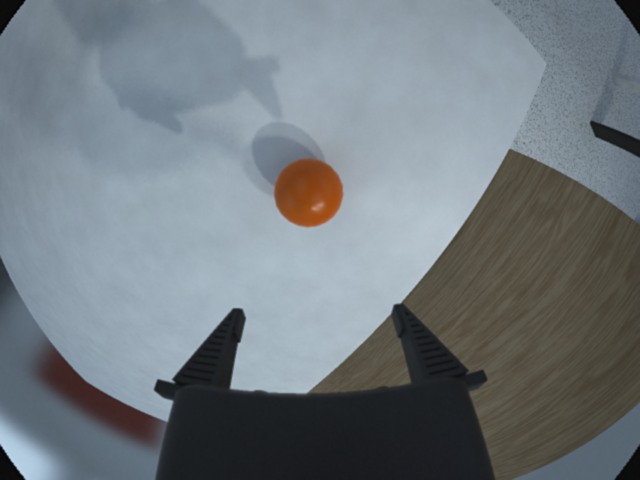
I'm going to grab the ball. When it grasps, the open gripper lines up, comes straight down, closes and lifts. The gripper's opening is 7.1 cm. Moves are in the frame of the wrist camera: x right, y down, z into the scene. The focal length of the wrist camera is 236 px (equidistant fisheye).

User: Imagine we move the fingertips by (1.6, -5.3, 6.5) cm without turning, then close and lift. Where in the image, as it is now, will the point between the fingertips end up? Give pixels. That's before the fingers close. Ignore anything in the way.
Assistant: (340, 214)

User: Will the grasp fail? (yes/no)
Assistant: yes

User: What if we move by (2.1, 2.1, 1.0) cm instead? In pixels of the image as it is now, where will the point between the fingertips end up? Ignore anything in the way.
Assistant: (357, 344)

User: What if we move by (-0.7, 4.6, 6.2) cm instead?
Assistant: (310, 345)

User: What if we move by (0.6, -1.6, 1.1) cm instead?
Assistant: (330, 275)

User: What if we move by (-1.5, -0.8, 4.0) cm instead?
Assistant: (295, 281)
